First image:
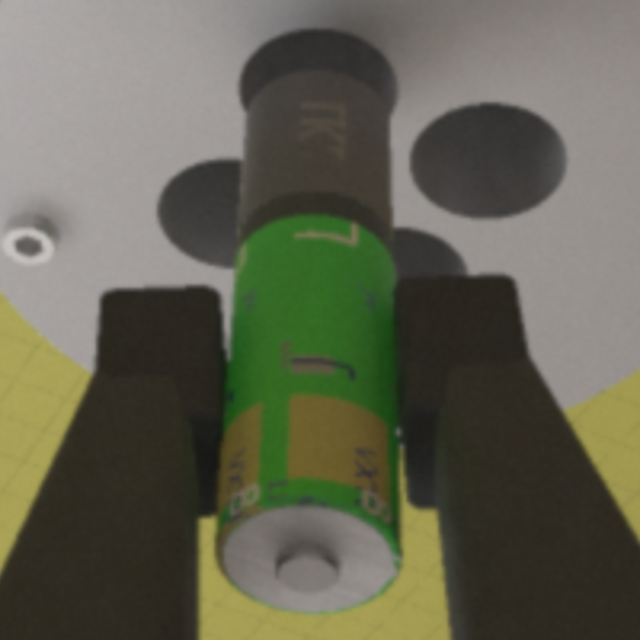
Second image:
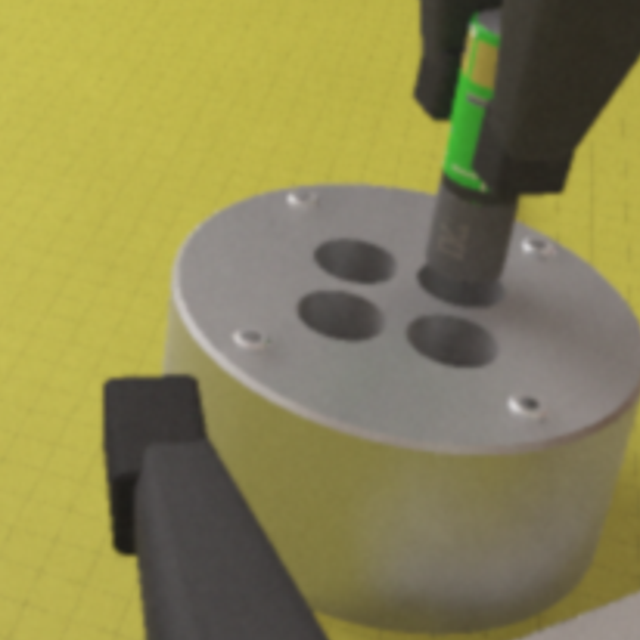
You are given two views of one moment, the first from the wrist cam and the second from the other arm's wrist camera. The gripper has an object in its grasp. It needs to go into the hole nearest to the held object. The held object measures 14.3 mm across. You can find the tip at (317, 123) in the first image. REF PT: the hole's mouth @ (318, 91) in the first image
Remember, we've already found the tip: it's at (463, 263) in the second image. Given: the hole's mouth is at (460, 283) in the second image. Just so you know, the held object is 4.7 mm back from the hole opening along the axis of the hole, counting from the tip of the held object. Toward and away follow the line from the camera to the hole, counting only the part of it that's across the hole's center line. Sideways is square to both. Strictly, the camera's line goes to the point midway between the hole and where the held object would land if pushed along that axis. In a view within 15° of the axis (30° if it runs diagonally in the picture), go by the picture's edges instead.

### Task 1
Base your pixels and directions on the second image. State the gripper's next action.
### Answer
It's lined up and straight, so slide it straight in.
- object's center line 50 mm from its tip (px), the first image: (307, 560)
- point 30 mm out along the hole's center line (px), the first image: (312, 314)
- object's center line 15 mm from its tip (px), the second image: (478, 196)
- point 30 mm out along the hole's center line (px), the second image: (490, 147)
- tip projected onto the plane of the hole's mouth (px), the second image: (459, 283)
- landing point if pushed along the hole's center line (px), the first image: (318, 93)
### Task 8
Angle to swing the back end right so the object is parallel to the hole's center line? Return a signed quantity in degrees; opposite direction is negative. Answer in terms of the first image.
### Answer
0
